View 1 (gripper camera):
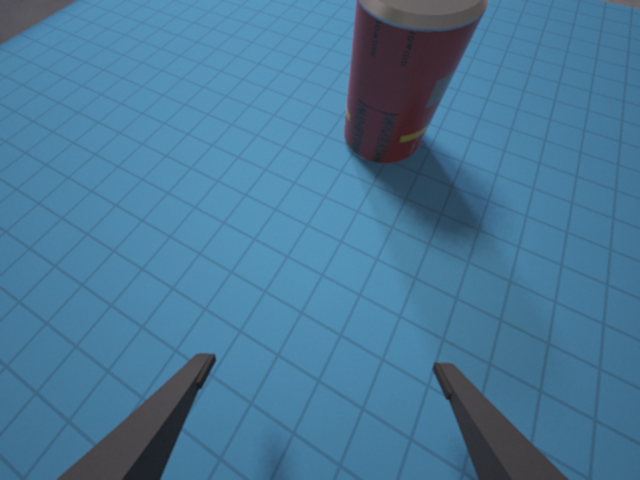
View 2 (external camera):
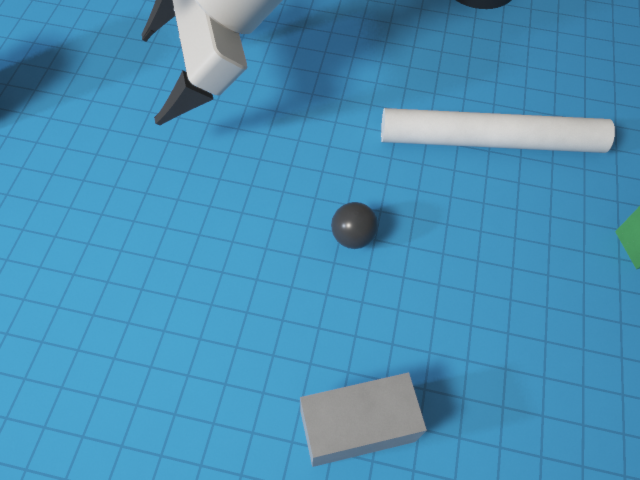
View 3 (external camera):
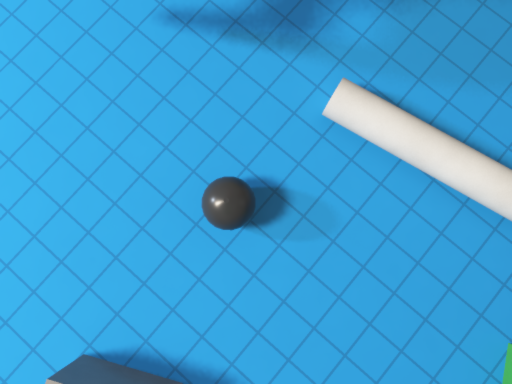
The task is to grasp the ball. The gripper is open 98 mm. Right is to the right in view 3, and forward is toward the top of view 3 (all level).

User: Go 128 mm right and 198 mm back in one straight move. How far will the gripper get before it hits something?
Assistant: All the way
